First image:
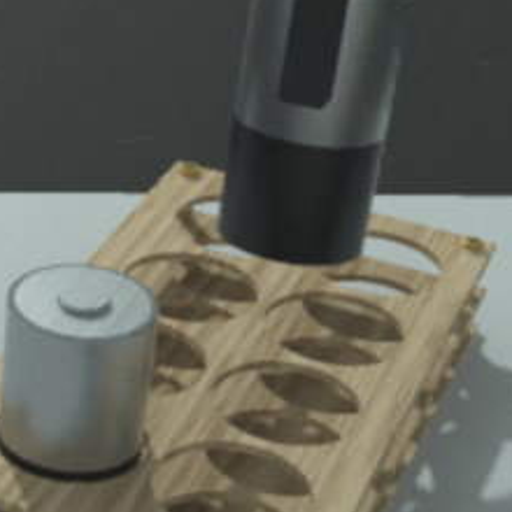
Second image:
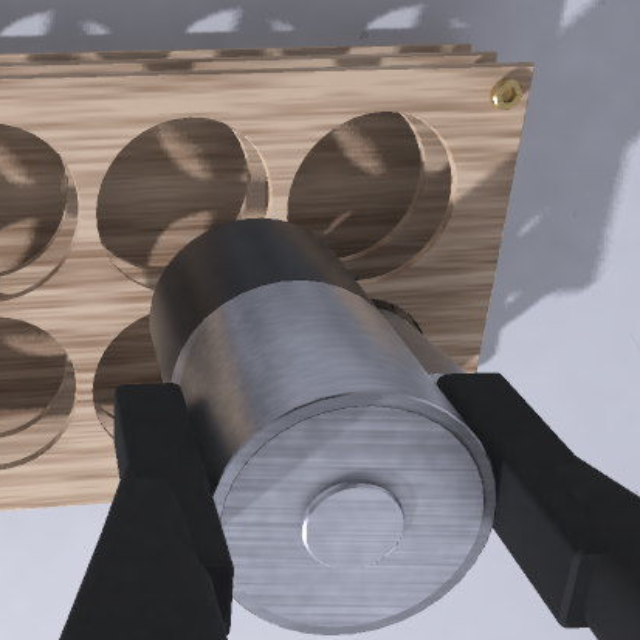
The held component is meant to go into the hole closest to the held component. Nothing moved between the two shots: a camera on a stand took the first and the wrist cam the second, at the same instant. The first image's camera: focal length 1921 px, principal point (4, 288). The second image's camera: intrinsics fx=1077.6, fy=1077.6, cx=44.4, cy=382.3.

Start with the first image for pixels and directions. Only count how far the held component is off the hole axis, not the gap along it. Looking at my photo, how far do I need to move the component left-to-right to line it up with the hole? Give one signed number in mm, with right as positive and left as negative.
+5.4 mm
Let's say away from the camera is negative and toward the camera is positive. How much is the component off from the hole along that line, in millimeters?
-1.0 mm
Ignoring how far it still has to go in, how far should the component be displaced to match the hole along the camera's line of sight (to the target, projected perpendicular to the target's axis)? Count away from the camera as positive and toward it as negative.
-1.0 mm
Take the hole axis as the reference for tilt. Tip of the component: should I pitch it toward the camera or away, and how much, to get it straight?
Away, 7°
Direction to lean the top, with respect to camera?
Toward the camera.
